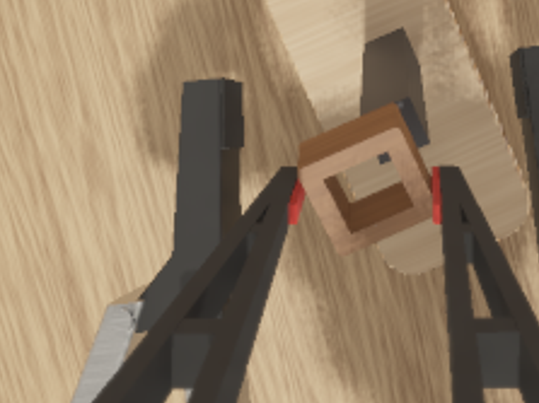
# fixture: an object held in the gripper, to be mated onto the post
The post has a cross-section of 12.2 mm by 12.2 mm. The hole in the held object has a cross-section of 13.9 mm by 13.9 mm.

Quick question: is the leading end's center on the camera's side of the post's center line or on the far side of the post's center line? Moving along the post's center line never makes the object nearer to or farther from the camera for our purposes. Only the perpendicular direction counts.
Far side

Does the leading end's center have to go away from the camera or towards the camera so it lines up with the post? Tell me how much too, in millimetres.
Towards, 1 mm

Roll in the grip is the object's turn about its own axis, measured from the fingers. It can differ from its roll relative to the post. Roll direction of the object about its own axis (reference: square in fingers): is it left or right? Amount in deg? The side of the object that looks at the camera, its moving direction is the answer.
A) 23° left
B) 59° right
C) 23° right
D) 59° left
A

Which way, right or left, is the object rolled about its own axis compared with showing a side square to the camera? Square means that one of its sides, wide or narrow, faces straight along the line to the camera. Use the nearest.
Left

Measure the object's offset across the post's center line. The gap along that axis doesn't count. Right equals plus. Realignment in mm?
6 mm
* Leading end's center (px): [367, 164]
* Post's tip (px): [395, 130]
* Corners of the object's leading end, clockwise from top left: [297, 143], [394, 100], [435, 184], [340, 226]
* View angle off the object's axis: 34°
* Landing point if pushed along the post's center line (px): [368, 135]
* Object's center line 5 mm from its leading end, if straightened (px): [366, 176]
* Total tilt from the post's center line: 7°
